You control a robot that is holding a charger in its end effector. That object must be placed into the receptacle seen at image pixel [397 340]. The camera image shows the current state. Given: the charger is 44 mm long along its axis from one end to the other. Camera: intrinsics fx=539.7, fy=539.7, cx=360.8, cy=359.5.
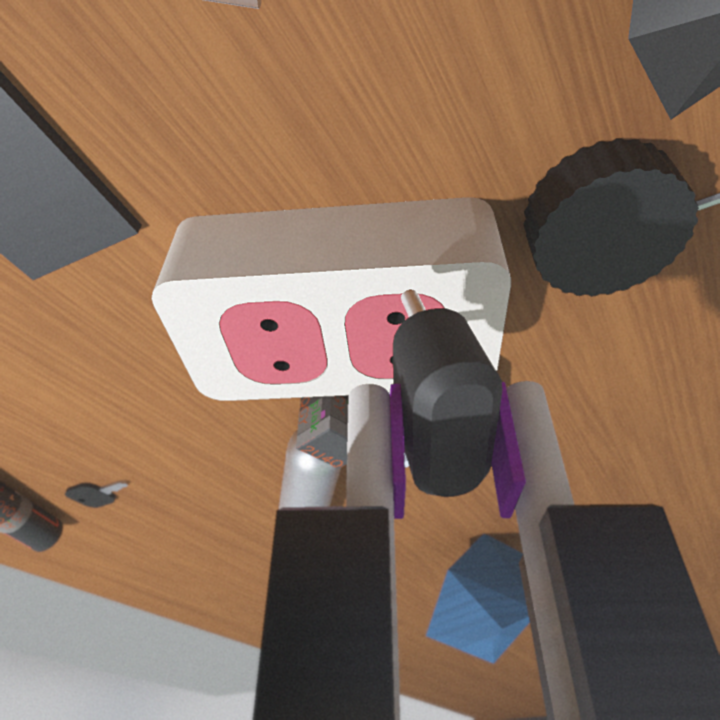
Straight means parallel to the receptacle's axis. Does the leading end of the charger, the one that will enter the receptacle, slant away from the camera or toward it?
away
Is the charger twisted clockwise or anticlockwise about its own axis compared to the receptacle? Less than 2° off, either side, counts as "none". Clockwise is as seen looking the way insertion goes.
Clockwise
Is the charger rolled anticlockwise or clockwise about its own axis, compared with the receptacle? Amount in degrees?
3° clockwise
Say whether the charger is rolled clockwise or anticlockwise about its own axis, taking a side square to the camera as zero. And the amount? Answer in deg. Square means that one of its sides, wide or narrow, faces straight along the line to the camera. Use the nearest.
19° clockwise
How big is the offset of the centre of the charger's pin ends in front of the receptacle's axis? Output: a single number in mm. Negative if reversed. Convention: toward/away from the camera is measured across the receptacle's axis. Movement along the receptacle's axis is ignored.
19.9
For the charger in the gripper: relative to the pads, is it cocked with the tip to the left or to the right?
Left
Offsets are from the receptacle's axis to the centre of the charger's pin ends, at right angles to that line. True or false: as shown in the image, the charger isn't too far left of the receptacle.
True
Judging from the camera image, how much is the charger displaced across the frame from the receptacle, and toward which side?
3.6 mm toward the right
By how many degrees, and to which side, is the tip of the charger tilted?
11° to the left
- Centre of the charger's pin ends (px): (409, 327)
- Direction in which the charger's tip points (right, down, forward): [-0.16, -0.58, 0.80]
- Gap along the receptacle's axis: 13.9 mm
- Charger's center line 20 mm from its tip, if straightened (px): (413, 387)
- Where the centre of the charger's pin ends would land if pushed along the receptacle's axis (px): (406, 291)
